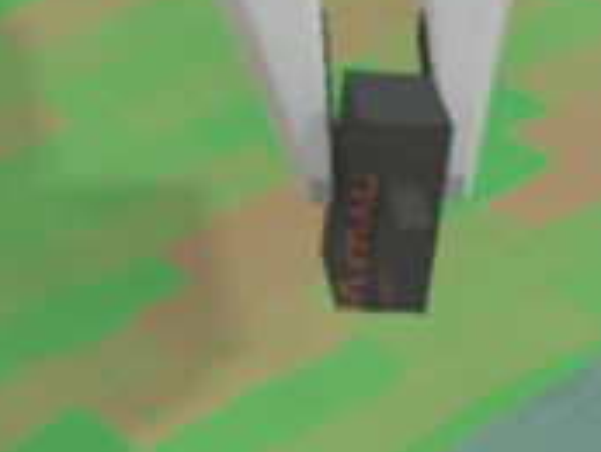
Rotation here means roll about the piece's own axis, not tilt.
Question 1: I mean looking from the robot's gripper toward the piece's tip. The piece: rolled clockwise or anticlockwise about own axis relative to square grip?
Anticlockwise
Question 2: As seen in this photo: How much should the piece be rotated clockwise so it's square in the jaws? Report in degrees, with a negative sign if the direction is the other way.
-7
